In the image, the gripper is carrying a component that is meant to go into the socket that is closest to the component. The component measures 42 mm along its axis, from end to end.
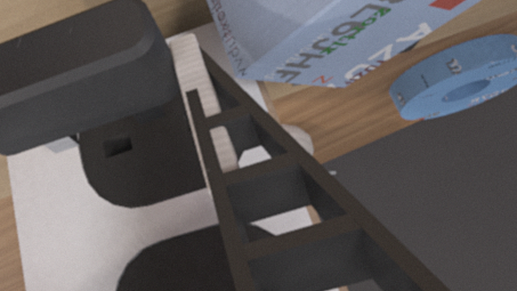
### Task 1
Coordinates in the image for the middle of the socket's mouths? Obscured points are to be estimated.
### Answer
(158, 131)

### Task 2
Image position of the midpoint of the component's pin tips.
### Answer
(108, 128)

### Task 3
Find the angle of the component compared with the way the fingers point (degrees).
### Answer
69°

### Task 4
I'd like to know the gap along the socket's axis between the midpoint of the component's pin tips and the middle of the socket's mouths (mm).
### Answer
9.7 mm

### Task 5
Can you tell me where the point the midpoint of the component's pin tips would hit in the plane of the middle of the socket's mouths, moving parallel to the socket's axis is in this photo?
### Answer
(120, 140)

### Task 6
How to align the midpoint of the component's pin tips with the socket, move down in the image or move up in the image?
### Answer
up

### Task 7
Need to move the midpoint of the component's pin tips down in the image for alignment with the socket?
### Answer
no

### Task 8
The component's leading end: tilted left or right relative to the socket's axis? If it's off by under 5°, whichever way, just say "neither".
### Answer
neither
